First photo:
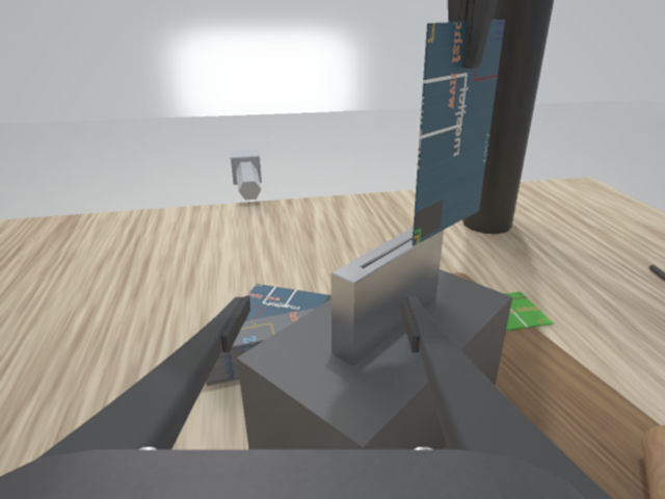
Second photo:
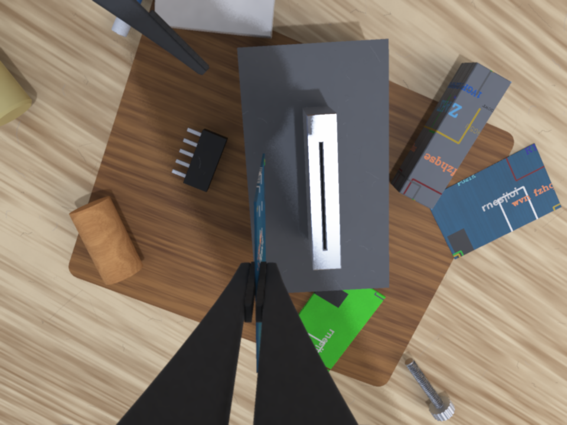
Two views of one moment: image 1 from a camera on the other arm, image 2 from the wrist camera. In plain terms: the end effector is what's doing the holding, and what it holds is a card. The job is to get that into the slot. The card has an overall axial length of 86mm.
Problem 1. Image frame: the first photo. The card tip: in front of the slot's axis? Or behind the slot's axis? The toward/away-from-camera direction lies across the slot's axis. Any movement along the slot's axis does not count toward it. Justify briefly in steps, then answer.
The first photo: leading end at (447, 227), slot at (395, 247)
The second photo: leading end at (264, 212), slot at (323, 197)
Let g be the gap along the axis, d the offset away from the first photo's camera, and s the offset to the right in the first photo
s ≈ 24.4 mm
In the first photo it looks 10.8 mm out along the axis: 0.89 g + 0.46 d - 0.03 s = 10.8
In the second photo it looks -1.7 mm out along the axis: 0.26 g + 0.93 d + 0.26 s = -1.7
Solving: g = 20.4 mm, d = -14.3 mm
Answer: In front
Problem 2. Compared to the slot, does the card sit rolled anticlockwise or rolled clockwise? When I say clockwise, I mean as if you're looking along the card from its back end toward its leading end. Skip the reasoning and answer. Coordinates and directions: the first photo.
Clockwise
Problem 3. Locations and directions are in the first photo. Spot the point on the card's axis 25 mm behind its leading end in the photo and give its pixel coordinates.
(453, 175)
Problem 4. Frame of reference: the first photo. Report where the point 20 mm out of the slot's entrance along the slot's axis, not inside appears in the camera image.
(397, 211)
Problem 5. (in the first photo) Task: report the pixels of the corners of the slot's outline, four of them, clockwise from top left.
(362, 266), (422, 230), (424, 231), (364, 267)
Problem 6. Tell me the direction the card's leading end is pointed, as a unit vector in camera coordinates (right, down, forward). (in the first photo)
[0.00, 0.89, 0.46]
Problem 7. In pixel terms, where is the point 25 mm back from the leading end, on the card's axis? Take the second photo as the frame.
(262, 228)
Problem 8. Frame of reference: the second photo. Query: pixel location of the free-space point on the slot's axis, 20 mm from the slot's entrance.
(326, 208)
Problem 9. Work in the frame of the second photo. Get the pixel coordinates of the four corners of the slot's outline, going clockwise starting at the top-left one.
(319, 144), (322, 144), (326, 247), (323, 248)
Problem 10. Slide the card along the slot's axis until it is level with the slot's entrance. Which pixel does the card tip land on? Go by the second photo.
(265, 201)
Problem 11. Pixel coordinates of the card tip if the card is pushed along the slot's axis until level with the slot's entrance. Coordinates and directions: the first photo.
(443, 265)
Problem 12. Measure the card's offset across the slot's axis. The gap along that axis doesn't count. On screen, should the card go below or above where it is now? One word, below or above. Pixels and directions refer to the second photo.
above
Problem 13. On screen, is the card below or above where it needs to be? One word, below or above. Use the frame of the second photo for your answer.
below
